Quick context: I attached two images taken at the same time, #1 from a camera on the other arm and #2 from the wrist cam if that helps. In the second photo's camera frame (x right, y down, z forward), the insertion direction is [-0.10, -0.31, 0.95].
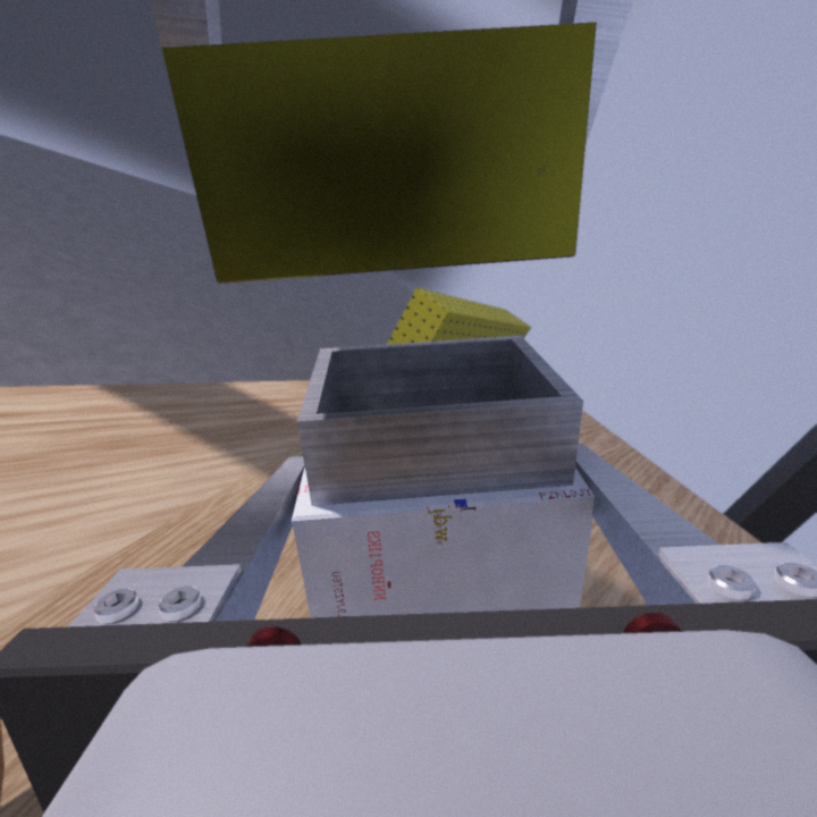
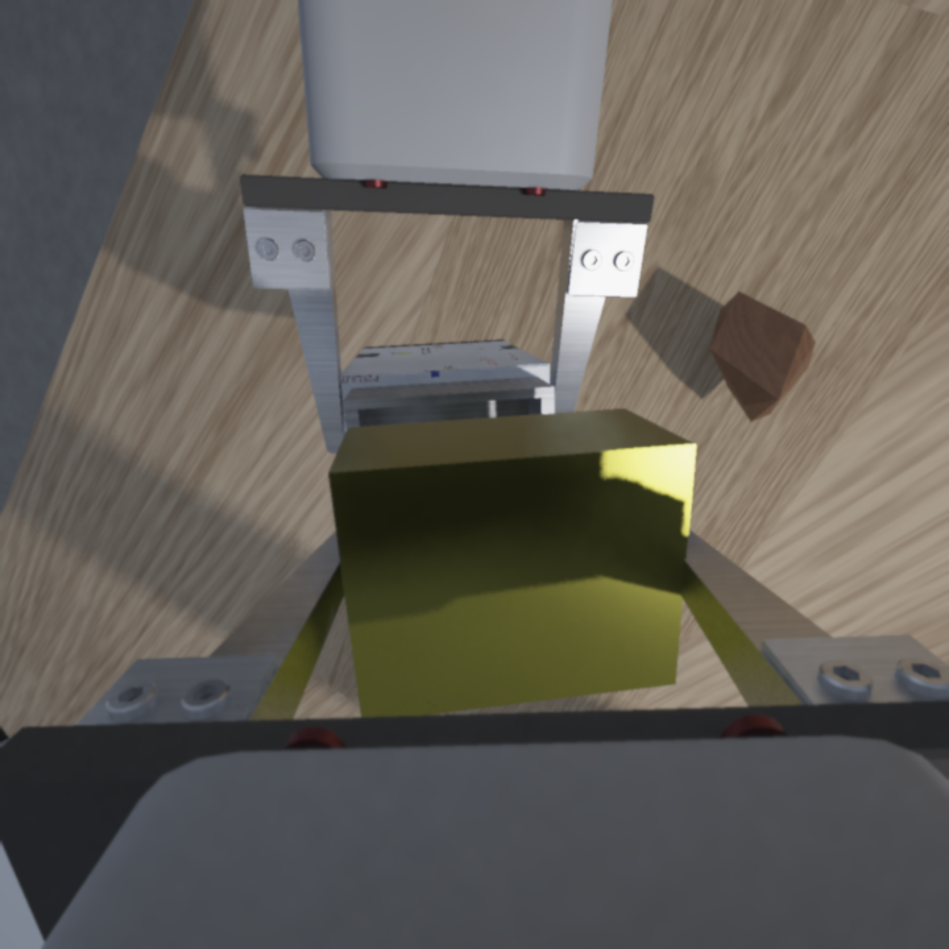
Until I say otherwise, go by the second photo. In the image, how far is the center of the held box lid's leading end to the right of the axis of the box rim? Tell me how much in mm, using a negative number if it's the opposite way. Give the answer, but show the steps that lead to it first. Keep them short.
Leading end at [493, 520], box rim at [455, 471]
Gap along the axis ≈ 23.6 mm
Pushed straight on, it lands at [480, 483]
Its miss has a component of 20.9 px right
Scale that way ≈ 4.06 px/mm
Offset = 20.9 / 4.06 = 5.1 mm
Answer: 5.1
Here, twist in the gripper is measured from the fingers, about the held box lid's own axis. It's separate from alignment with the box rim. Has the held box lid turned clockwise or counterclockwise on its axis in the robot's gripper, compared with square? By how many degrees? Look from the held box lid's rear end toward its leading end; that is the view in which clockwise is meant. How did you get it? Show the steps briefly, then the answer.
Across its leading end, its midline runs from [360, 532] to [620, 509]
Square in the fingers, that would run from [360, 532] to [620, 509]
So it's rolled about 0°
Answer: 0°
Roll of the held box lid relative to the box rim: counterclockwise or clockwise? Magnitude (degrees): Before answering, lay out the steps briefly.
Across its leading end, its midline runs from [360, 532] to [620, 509]
Matched to the box rim, that would run from [360, 532] to [620, 509]
So it's rolled about 0°
Answer: 0°
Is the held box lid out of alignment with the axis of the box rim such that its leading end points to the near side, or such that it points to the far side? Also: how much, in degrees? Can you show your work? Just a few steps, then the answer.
Leading end at [493, 520]
20 mm back along its center line: [510, 565]
If it were straight, that would be at [509, 565]
The difference has a component of 0.1 px to the far side
At about 5.15 px/mm, that's 0.1 / 5.15 = 0.0 mm
Its rear end leans asin(0.0 / 20) = 0° that way
Answer: 0°
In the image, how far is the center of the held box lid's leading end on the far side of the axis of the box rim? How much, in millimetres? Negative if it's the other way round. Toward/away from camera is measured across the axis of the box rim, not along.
4.7
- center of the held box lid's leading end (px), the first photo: [393, 251]
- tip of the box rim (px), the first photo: [430, 370]
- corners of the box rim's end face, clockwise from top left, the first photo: [320, 348], [521, 335], [583, 400], [297, 421]
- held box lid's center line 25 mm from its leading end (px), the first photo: [382, 96]
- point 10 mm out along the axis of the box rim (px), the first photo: [428, 323]
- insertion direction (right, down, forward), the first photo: [0.05, 0.90, 0.43]
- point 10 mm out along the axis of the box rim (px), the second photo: [458, 485]
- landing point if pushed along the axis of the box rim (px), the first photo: [400, 366]
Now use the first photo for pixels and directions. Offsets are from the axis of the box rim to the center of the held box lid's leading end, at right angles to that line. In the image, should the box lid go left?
No
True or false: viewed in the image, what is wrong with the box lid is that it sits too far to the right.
False
